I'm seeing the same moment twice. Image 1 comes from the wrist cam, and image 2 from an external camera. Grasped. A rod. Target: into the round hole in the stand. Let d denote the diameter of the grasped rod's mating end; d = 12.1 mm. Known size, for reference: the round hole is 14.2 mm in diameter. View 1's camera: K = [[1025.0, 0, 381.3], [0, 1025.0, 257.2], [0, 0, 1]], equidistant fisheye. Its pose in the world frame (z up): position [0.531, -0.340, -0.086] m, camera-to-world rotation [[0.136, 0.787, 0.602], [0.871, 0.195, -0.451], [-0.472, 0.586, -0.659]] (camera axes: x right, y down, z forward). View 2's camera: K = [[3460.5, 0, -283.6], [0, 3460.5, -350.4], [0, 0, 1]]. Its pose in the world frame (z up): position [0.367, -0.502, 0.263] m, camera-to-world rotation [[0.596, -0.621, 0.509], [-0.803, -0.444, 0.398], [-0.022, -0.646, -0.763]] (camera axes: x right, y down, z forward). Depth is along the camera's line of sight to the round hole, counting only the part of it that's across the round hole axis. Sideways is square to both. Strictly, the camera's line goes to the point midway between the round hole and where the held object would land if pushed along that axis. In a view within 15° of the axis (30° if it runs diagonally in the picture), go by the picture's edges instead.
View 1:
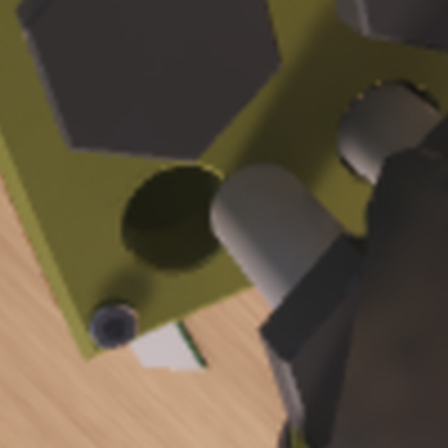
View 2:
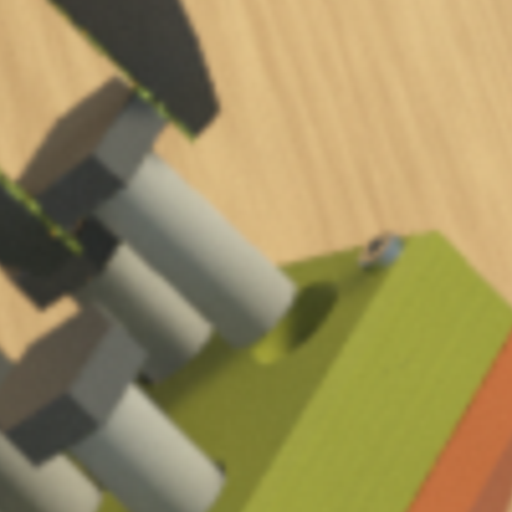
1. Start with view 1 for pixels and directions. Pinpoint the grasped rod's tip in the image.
[257, 208]

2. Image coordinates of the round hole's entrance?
[181, 220]

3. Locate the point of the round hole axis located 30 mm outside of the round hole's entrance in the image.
[264, 353]

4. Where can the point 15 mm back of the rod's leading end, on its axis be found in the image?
[304, 261]

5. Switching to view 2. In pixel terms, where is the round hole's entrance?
[296, 320]

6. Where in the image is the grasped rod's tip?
[261, 314]

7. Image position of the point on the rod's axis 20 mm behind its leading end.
[161, 218]

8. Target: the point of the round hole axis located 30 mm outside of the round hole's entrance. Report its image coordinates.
[148, 169]

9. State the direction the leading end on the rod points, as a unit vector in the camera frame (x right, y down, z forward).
[0.72, 0.69, 0.13]

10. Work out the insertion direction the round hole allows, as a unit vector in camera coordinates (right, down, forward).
[0.69, 0.71, 0.14]

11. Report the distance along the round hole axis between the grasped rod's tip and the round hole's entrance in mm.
0.4 mm

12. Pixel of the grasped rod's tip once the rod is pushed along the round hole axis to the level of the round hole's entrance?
[263, 315]

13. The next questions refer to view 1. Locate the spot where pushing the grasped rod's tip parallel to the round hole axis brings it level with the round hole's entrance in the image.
[256, 207]

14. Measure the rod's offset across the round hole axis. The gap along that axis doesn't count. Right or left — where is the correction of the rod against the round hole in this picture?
Left

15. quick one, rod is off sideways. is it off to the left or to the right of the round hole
to the right

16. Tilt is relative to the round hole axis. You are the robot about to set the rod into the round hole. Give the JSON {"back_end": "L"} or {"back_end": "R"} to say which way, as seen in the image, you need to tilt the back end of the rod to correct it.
{"back_end": "L"}

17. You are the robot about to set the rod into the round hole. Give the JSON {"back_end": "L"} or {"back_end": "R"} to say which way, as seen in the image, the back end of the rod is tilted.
{"back_end": "R"}

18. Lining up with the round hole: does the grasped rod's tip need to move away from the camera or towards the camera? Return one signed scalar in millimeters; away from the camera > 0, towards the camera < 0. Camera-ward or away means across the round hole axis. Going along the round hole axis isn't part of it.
-4.8

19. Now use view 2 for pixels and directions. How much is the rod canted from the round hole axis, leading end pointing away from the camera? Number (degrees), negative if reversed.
-0.4

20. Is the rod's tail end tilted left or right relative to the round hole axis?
Left
